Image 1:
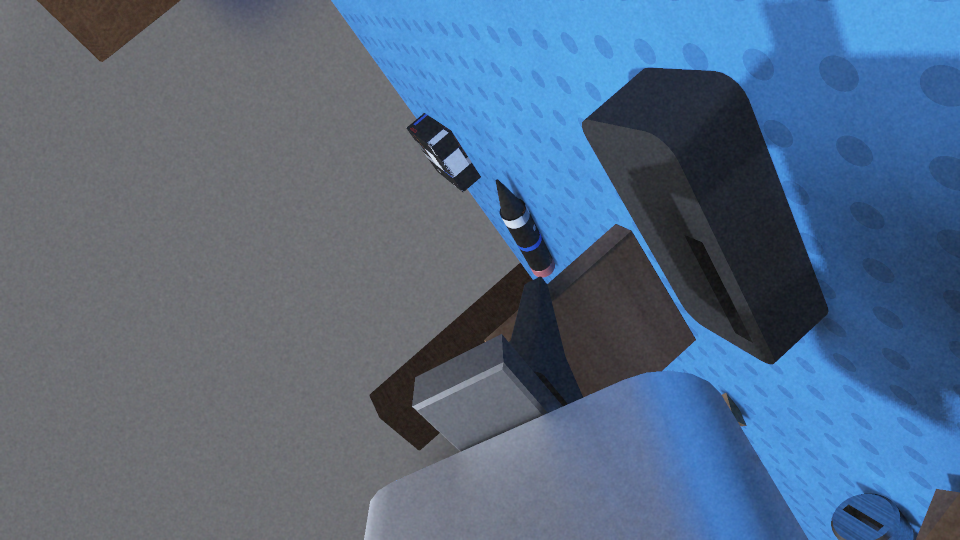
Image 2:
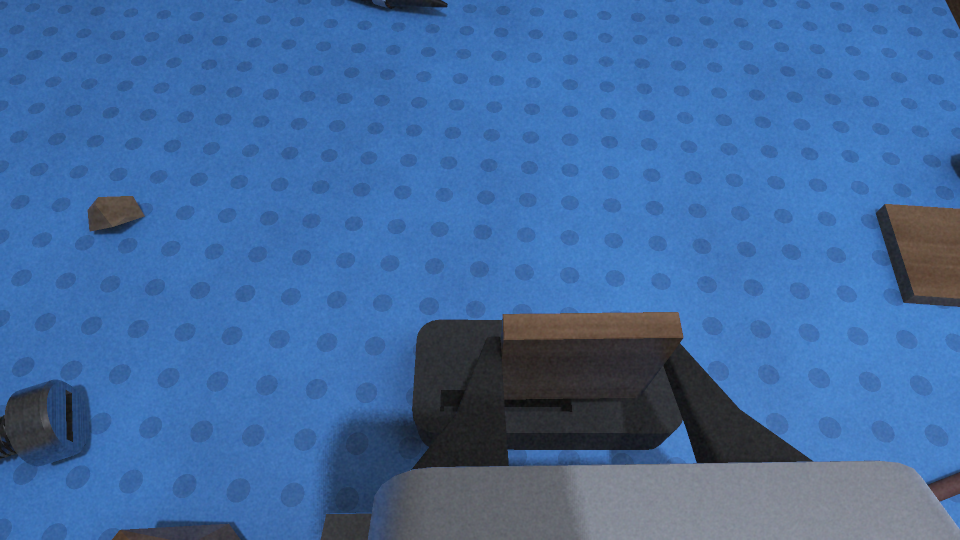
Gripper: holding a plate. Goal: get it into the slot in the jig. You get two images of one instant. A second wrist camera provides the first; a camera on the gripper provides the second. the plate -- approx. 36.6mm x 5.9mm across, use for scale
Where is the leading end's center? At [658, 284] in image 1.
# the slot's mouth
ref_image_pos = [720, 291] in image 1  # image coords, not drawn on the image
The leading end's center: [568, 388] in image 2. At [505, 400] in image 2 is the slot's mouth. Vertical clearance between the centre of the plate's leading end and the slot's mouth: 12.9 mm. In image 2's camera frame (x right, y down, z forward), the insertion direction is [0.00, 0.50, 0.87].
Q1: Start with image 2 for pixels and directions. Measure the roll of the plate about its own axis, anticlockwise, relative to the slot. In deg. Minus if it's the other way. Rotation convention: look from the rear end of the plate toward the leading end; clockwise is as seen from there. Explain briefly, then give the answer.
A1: Across its leading end, its midline runs from [498, 388] to [637, 387]
Matched to the slot, that would run from [498, 387] to [637, 388]
So it's rolled about 1° anticlockwise
Answer: 1

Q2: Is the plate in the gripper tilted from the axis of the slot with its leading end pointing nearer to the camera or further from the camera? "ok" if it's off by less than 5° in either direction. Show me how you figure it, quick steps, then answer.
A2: If it were straight, the plate would be seen about 21° from end-on
It's seen about 21° from end-on
Its rear end leans 21 - 21 = 0°
Answer: ok
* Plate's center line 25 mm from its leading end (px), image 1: [577, 356]
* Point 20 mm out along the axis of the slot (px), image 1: [660, 345]
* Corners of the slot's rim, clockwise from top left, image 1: [683, 234], [702, 242], [753, 343], [735, 333]
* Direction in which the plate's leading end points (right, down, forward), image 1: [0.75, -0.66, 0.07]
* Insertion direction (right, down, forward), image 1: [0.75, -0.66, 0.07]
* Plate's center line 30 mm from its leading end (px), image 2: [585, 342]
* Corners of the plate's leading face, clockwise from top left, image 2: [497, 378], [636, 376], [639, 397], [498, 399]
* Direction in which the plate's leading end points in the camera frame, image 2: [0.00, 0.50, 0.87]
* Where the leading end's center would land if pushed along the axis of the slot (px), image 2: [562, 403]
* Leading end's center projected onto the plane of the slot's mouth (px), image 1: [699, 247]

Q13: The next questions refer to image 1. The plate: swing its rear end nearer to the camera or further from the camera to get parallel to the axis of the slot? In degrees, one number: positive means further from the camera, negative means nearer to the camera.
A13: 0

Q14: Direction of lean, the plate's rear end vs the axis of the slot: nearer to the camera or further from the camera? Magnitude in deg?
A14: 0°
